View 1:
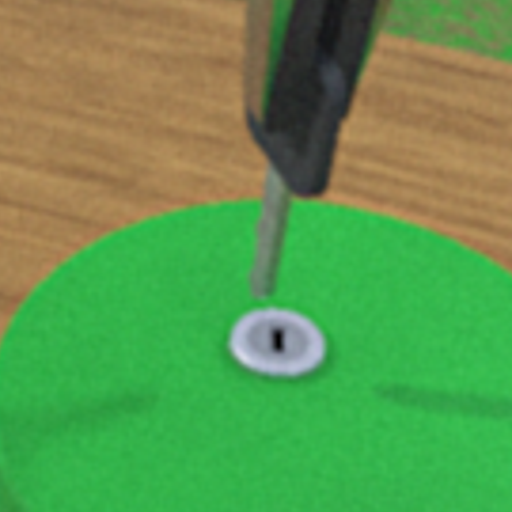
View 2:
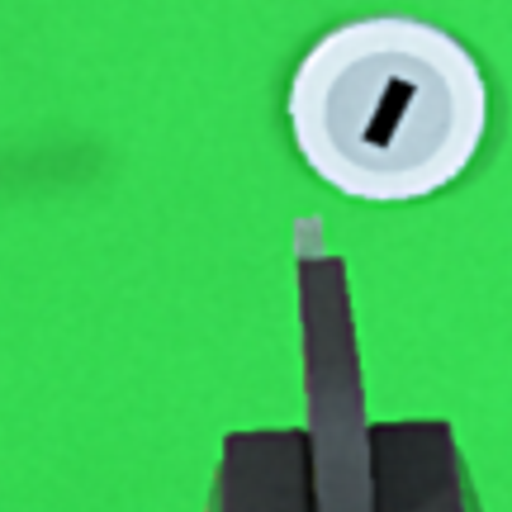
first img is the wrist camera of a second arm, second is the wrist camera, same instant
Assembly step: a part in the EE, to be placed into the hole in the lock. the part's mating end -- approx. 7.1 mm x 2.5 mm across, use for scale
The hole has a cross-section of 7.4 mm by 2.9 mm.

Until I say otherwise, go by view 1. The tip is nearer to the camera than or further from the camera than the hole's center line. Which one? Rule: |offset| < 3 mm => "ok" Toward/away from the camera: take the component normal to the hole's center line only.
nearer

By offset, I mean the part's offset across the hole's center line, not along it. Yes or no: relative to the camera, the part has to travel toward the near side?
No

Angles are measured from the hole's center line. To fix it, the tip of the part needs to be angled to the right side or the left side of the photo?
It needs to be angled to the right side.

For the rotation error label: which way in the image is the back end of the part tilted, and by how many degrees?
Right, 2°

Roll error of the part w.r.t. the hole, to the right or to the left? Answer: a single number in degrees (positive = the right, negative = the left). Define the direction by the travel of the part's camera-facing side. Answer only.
27
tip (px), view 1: (258, 294)
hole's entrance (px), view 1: (278, 339)
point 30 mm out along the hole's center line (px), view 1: (295, 225)
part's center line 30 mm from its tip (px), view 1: (281, 169)
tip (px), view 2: (307, 231)
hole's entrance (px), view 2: (388, 112)
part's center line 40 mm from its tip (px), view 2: (333, 447)
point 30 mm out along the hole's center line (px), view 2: (406, 231)
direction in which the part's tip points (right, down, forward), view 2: [-0.08, -0.37, 0.93]
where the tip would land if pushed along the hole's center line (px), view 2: (304, 159)
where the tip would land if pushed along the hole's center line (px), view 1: (248, 363)

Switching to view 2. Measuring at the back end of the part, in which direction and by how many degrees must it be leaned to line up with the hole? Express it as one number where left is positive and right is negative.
+2°

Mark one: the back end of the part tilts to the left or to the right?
right
